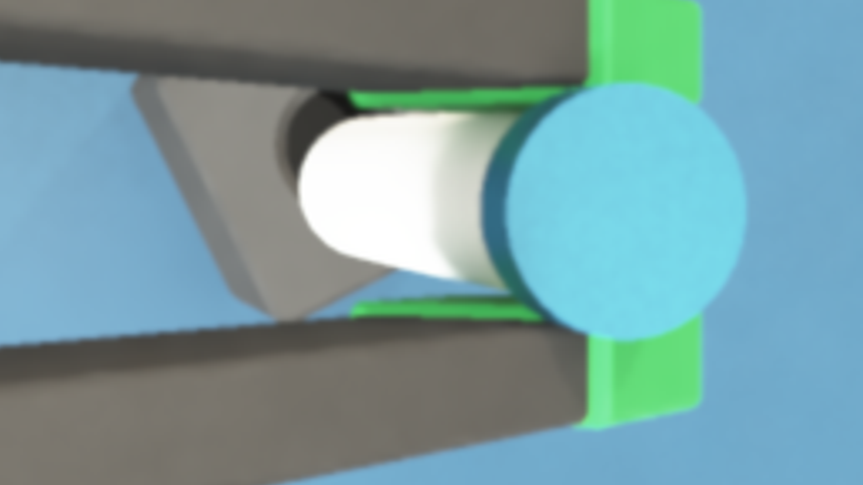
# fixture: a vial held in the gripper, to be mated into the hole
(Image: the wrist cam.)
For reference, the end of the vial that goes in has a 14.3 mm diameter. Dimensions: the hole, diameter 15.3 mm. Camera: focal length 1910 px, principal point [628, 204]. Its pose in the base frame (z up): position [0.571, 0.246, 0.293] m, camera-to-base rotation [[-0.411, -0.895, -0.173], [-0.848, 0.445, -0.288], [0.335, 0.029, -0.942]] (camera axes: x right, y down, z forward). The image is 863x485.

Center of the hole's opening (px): [347, 145]
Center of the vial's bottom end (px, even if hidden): [367, 186]
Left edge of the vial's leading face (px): [306, 187]
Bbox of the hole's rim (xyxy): [287, 84, 406, 205]
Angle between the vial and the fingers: 49.4°
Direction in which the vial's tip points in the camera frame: [-0.36, -0.03, 0.93]
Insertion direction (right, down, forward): [-0.34, -0.03, 0.94]
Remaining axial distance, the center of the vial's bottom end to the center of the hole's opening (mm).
Unclear when looking along the axis: roughly 31 to 56 mm. A look from the side would help.
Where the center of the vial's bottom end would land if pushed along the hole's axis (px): [296, 179]
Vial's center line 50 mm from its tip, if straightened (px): [496, 199]
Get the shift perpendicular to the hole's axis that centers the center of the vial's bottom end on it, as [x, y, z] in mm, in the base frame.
[1.1, -7.8, 0.0]
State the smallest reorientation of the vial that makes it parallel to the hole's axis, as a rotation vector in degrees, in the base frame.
[-1, 1, 0]
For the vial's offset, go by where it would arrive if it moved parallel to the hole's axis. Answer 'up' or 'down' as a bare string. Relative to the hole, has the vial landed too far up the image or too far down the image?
down
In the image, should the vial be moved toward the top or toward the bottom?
Top
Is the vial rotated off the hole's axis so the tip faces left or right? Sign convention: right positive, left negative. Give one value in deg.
-1.3
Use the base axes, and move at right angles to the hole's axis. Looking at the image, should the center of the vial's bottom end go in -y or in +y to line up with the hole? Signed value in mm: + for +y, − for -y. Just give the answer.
-7.8
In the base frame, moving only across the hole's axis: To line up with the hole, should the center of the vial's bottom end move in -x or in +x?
+x
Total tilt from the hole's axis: 1.3°
